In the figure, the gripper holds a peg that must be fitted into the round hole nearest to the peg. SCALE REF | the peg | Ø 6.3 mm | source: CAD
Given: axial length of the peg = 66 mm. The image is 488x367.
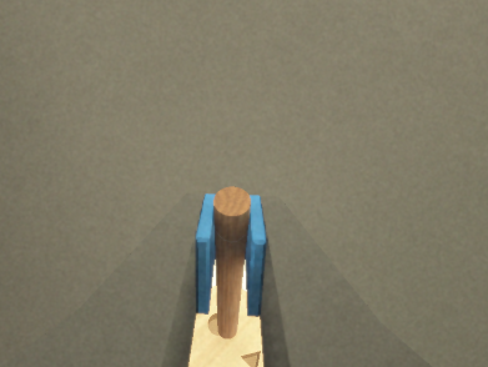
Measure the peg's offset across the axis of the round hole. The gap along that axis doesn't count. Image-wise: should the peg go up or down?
Up
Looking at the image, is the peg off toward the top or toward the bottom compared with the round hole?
It's off toward the bottom of the image.
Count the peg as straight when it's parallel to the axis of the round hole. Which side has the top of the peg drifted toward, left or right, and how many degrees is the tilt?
Left, 4°
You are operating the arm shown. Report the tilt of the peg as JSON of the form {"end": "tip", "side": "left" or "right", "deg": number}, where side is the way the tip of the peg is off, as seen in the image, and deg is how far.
{"end": "tip", "side": "right", "deg": 4}
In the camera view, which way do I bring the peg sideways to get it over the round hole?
To the left
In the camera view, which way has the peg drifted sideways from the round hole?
To the right
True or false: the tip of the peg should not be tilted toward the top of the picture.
False
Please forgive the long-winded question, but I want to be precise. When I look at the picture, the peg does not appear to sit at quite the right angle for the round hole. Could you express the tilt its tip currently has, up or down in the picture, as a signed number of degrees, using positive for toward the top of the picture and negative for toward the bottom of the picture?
-4°
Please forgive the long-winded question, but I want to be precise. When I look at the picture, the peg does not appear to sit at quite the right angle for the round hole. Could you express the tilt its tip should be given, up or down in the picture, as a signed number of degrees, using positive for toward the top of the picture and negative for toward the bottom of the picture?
+4°
